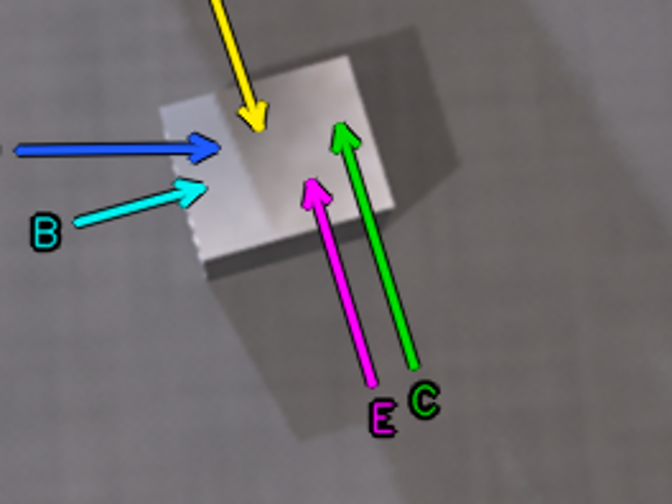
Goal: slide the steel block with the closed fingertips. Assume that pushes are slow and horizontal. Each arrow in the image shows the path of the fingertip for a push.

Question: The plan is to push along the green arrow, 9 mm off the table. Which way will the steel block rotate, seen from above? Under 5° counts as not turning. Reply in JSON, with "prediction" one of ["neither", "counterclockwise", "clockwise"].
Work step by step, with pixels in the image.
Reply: The push goes from (414, 366) to (340, 127).
In the image, it goes mostly up.
The center of mass is at (274, 173).
The push's line passes right of the center of mass.
Pushing up, right of the center of mass, turns it counterclockwise.
Answer: {"prediction": "counterclockwise"}
